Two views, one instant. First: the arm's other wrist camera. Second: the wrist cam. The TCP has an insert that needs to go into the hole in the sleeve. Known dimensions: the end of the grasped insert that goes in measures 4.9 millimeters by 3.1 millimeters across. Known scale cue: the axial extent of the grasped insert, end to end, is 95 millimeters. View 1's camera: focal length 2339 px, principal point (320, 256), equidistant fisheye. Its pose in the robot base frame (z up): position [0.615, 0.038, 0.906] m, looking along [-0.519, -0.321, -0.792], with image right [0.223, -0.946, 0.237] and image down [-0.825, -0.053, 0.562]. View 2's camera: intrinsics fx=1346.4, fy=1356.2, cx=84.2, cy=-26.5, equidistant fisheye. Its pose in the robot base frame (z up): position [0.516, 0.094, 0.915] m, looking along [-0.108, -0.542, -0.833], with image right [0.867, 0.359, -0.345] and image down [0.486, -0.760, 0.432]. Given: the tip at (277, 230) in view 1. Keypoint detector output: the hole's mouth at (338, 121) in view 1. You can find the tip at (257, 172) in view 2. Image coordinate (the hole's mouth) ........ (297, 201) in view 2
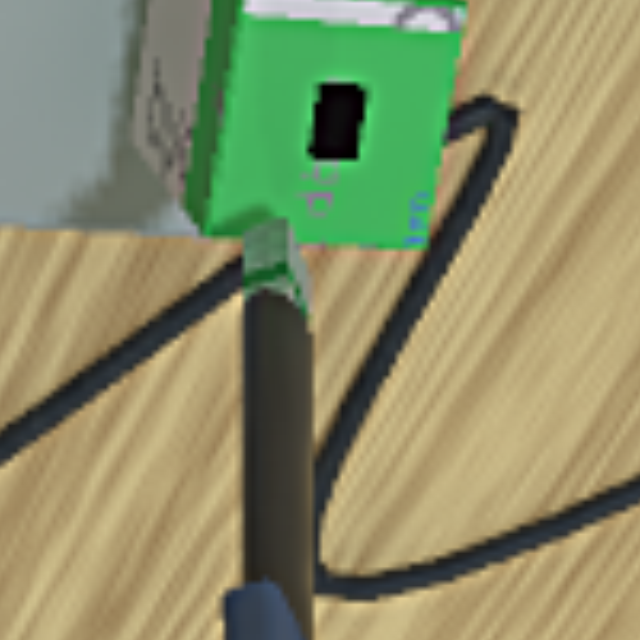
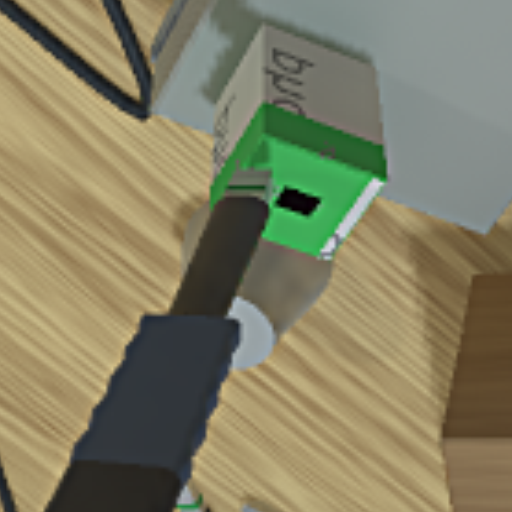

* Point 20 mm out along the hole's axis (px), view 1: (430, 209)
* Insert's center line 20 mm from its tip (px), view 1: (277, 401)
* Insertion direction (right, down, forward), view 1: [-0.29, -0.33, 0.90]
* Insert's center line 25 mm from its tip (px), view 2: (223, 254)
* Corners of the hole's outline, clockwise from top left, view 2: (285, 185), (322, 199), (309, 217), (272, 204)
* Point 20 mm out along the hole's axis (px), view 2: (299, 310)
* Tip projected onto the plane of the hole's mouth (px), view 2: (258, 163)
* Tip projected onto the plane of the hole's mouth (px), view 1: (270, 222)

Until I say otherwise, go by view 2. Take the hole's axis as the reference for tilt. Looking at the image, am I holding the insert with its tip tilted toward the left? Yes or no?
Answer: No

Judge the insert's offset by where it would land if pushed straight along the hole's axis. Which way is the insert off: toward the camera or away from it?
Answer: Toward the camera, 6.9 mm.

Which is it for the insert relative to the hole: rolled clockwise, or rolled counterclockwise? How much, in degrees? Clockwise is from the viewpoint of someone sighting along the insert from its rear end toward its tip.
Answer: Counterclockwise, 29°

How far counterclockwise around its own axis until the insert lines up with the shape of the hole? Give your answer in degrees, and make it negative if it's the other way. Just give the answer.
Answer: -29

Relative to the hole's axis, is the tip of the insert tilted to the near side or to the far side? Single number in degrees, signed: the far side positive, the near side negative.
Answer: 19

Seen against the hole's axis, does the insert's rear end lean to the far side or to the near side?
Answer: Near side

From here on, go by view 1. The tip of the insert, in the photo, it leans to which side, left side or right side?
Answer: right

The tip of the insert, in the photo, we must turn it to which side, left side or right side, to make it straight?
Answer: left
